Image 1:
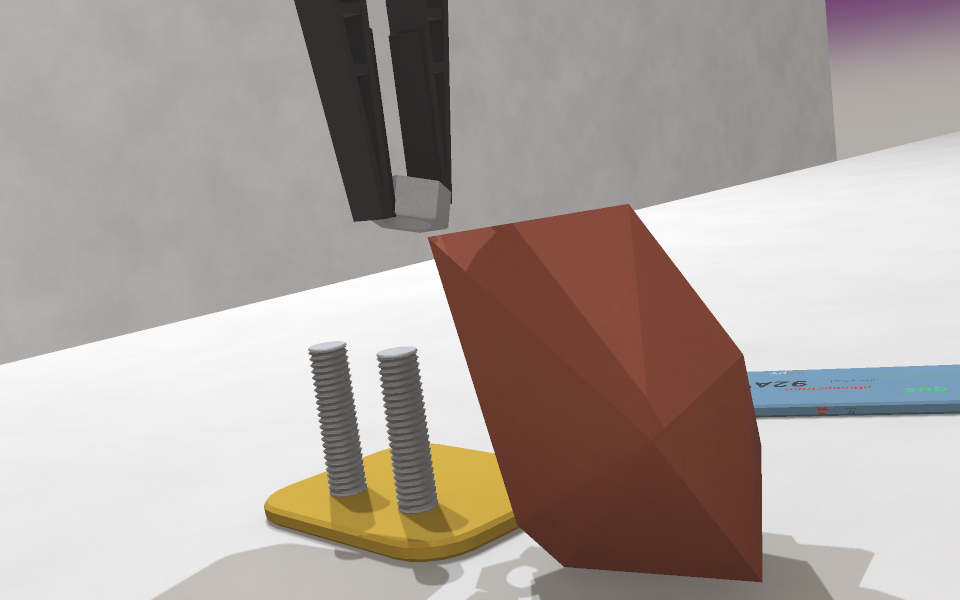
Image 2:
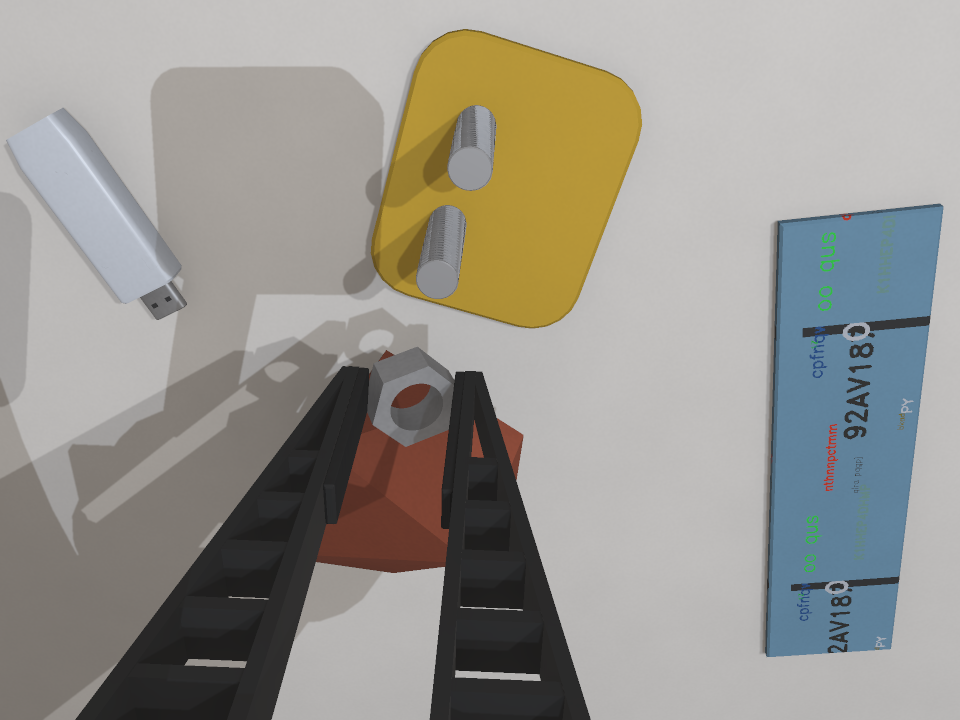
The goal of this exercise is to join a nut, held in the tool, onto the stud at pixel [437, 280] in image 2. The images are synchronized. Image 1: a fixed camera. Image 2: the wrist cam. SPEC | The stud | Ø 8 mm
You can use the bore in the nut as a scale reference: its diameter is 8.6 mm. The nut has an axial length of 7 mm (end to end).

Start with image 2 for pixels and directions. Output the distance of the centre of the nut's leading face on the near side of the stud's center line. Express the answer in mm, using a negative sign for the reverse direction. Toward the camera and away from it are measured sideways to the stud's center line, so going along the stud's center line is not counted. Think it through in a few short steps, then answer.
Image 2: leading end at (405, 385), stud at (437, 280)
Image 1: leading end at (407, 223), stud at (396, 350)
Let g be the gap along the axis, d the offset away from image 2's camera, and s the offset to the right in image 2
s ≈ -1.7 mm
In image 2 it looks 17.7 mm out along the axis: 0.41 g + 0.91 d + 0.01 s = 17.7
In image 1 it looks 21.9 mm out along the axis: 0.98 g - 0.13 d + 0.13 s = 21.9
Solving: g = 23.7 mm, d = 8.8 mm
=> -8.8
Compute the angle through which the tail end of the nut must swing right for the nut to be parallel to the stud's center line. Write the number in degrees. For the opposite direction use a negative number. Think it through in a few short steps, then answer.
Leading end at (405, 385)
10 mm back along its center line: (422, 418)
If it were straight, that would be at (398, 418)
The difference has a component of 23.2 px right
At about 6.54 px/mm, that's 23.2 / 6.54 = 3.5 mm
Its tail end leans asin(3.5 / 10) = 20° that way, so its leading end points left
=> -20
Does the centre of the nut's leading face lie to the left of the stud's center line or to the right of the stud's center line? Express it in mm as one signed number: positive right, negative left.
-1.7
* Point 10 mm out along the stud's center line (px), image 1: (389, 298)
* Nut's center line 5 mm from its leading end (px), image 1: (409, 196)
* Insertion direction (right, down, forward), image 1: [0.12, 0.98, 0.15]
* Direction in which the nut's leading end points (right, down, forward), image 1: [-0.08, 0.98, -0.15]
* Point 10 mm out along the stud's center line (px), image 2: (432, 303)
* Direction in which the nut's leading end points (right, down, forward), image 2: [-0.33, -0.48, 0.81]
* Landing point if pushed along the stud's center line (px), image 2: (419, 321)
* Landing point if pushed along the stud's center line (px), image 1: (425, 354)
